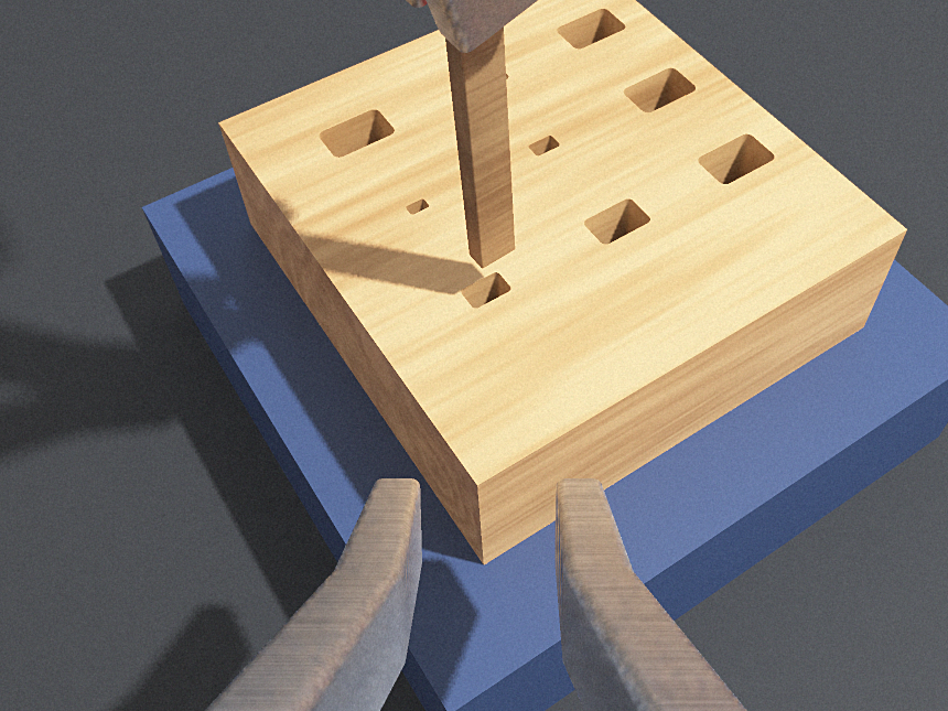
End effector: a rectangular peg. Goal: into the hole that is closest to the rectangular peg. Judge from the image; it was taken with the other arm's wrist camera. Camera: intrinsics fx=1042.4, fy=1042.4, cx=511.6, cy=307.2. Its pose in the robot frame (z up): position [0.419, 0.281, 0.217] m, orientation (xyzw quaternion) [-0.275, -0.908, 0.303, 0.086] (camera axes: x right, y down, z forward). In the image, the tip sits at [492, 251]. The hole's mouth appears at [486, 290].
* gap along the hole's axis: 9.9 mm
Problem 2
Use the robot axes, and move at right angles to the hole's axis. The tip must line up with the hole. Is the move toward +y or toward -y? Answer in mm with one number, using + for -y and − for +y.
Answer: 0.1
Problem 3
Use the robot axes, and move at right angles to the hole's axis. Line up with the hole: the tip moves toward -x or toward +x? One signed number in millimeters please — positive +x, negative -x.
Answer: 1.6
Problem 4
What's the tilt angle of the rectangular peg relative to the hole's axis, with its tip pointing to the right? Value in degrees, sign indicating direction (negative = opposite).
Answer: 1
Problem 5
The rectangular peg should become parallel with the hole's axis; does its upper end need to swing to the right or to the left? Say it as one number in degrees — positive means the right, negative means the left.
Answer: 1
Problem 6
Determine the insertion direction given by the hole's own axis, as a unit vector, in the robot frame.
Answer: [0.00, 0.00, -1.00]
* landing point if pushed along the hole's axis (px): [493, 286]
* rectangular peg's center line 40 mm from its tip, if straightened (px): [485, 70]
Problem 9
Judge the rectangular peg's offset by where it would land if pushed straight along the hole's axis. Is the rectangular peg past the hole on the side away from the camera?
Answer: Yes
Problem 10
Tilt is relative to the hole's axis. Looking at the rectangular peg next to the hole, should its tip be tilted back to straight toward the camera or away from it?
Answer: Its tip should be tilted back toward the camera.
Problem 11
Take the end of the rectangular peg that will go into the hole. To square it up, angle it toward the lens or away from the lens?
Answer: Toward the lens
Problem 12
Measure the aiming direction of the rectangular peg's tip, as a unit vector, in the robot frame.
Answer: [-0.04, -0.01, -1.00]
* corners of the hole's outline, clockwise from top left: [459, 290], [497, 270], [512, 289], [474, 309]
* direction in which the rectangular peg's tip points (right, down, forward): [0.03, 0.57, 0.82]
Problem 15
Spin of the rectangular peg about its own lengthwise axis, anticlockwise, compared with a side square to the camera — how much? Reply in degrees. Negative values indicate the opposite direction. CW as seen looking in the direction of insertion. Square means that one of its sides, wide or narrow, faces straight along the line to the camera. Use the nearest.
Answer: 32
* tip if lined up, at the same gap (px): [484, 254]
